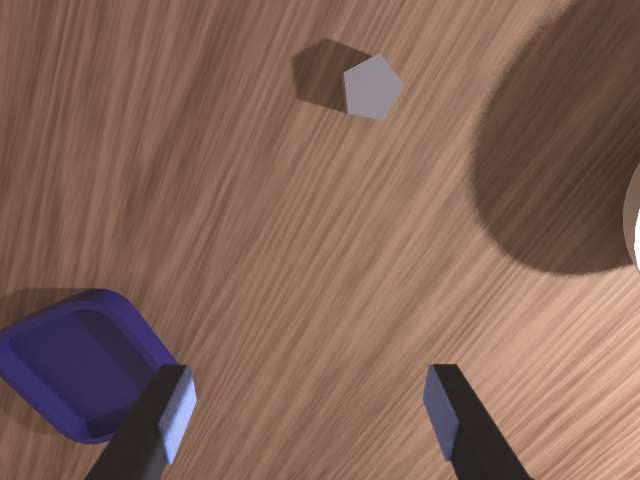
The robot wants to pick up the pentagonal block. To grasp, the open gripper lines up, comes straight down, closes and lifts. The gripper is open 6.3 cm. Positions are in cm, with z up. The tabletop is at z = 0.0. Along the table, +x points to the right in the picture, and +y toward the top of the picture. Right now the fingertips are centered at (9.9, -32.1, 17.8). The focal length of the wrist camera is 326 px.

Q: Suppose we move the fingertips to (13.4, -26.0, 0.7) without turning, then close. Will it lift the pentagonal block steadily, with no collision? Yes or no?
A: Yes

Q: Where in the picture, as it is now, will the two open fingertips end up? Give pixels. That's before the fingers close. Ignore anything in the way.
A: (316, 118) and (407, 120)

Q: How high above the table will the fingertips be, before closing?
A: 0.7 cm

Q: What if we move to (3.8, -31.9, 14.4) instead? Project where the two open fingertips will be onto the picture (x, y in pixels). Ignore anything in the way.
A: (55, 305) and (230, 305)

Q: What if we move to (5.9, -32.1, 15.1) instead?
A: (104, 323) and (287, 323)
